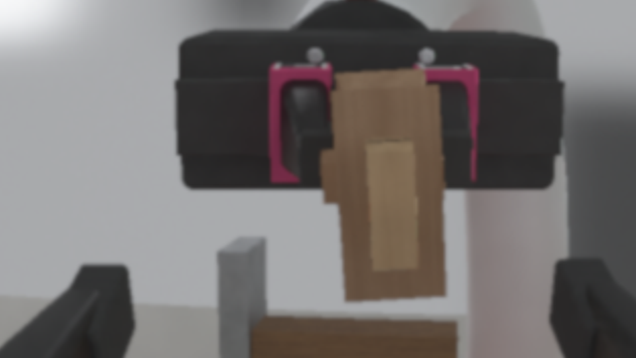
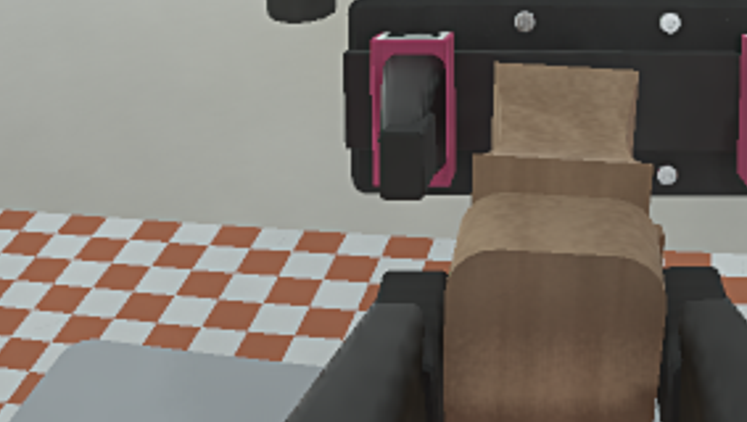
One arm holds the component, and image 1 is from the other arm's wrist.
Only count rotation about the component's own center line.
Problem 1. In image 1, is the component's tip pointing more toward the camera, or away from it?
toward
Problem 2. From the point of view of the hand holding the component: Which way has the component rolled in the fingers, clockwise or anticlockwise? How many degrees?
clockwise, 4°
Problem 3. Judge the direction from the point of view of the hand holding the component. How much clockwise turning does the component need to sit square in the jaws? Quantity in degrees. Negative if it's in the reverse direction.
-4
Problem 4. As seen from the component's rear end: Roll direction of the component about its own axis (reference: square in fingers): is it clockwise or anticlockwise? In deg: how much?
clockwise, 4°
